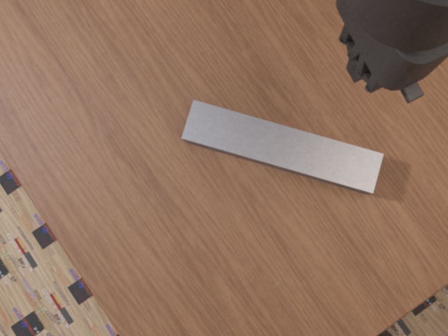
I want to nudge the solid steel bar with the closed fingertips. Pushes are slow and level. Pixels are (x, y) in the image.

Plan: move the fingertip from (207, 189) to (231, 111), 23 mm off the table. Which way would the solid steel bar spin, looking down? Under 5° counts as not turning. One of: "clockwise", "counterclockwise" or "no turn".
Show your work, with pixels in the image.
In the image, it goes mostly up.
The center of mass is at (282, 148).
The push's line passes left of the center of mass.
Pushing up, left of the center of mass, turns it clockwise.
Answer: clockwise
